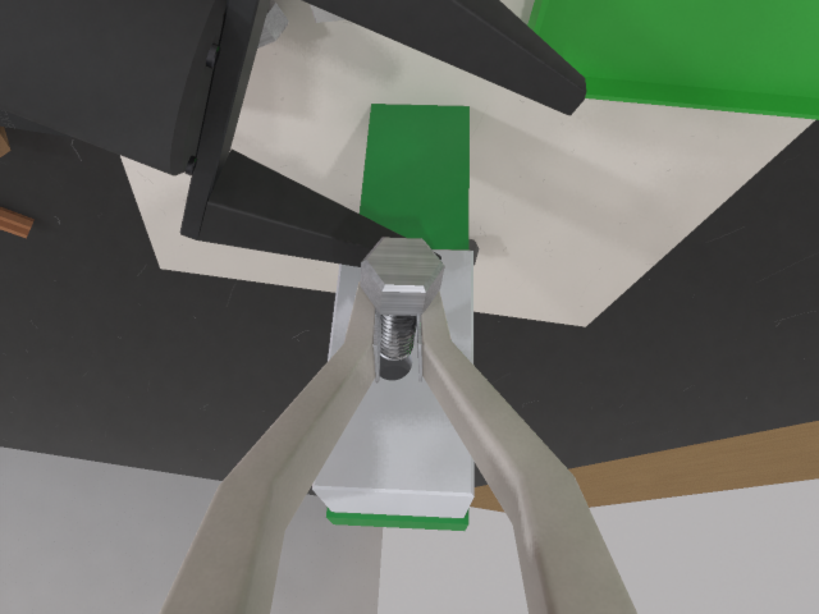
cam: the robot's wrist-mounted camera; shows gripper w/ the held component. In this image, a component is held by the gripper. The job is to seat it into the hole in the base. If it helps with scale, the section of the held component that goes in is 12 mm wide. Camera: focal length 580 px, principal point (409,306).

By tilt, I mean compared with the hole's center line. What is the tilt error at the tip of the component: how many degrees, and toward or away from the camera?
10° toward the camera

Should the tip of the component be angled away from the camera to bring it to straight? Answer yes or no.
yes

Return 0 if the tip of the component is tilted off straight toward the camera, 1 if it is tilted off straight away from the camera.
0

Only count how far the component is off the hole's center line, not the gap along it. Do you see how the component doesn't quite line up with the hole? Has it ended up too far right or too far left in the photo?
It's ended up too far right.

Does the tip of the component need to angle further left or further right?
Further right

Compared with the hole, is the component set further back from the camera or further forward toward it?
Further back
